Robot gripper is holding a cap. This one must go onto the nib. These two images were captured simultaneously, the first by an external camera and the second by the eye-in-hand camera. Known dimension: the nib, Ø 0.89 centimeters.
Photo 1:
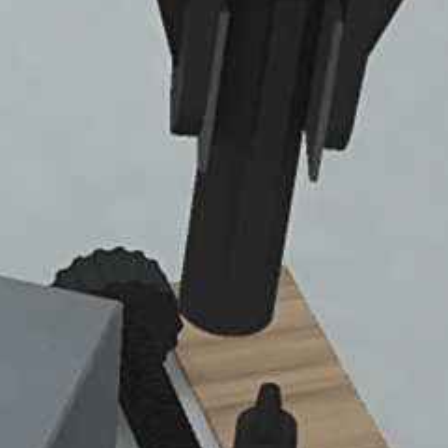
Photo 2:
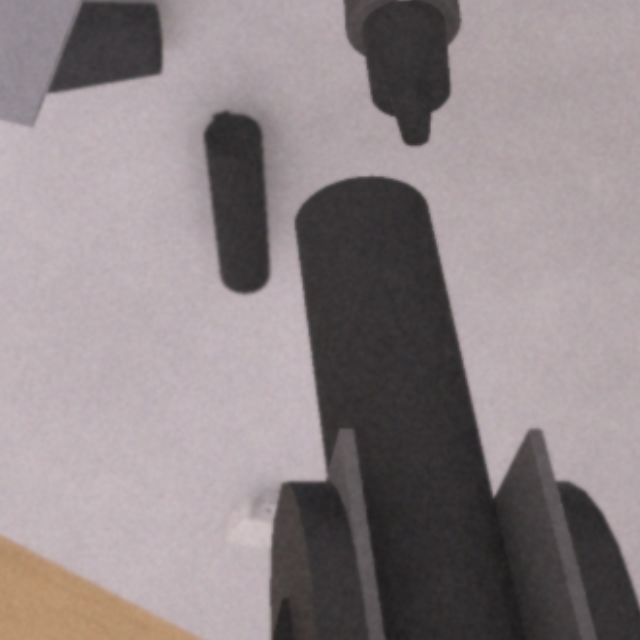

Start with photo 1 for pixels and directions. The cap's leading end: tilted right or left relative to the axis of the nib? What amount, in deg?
4° left

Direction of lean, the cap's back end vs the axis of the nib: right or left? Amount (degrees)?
4° right

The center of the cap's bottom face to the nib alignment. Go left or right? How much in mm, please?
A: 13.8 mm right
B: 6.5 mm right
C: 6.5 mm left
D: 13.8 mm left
B

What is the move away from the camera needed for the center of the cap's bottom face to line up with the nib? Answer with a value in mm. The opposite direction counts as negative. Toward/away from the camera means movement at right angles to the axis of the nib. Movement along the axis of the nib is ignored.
-1.2

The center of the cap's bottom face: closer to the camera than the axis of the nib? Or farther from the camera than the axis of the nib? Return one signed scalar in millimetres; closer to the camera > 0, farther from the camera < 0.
-1.2

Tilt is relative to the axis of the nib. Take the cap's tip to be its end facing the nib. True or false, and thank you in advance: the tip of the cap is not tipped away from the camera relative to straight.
True

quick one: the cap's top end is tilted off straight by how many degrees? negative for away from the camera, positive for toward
-3°
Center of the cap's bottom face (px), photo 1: [225, 309]
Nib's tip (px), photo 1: [270, 388]
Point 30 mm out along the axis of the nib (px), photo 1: [285, 200]
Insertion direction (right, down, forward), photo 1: [-0.04, 0.83, 0.55]
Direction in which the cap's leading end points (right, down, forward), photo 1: [-0.11, 0.85, 0.51]
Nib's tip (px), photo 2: [416, 138]
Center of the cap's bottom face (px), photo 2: [361, 217]
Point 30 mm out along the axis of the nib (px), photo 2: [447, 411]
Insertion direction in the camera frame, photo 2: [0.07, -0.77, 0.63]
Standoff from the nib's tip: 11.4 mm
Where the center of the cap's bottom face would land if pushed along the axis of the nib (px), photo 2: [354, 124]
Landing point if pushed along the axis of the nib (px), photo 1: [220, 378]

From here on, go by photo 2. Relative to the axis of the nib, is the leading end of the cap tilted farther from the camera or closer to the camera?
Farther
